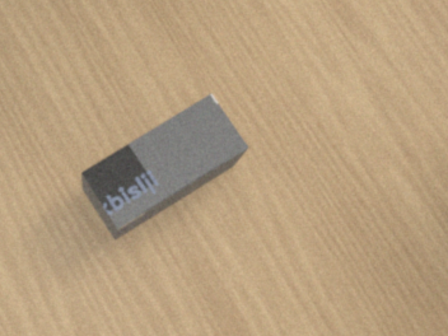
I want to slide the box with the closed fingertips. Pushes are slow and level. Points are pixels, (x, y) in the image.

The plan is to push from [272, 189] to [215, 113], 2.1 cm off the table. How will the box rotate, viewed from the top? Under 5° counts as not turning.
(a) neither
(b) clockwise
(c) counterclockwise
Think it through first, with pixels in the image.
In the image, it goes mostly up.
The center of mass is at [161, 169]. Projected to the push's height, it's at [163, 165].
The push's line passes right of the center of mass.
Pushing up, right of the center of mass, turns it counterclockwise.
Answer: c
